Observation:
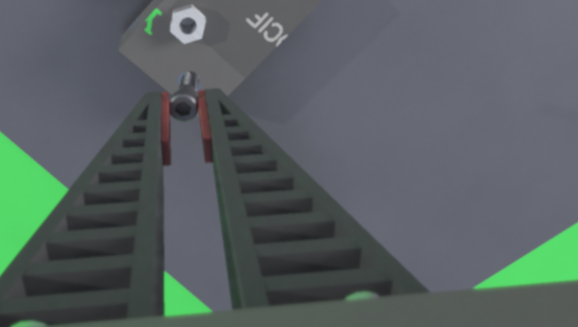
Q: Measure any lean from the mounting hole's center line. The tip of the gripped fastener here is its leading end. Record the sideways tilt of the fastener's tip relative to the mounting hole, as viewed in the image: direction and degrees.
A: Right, 7.1°
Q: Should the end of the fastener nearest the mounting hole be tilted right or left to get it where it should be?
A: left
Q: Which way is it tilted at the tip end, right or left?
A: right
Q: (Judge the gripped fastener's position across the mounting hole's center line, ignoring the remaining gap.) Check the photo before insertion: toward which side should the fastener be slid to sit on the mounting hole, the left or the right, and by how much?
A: The right, 1.1 mm
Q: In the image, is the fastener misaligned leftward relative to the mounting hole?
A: Yes
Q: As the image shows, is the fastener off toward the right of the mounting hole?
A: No
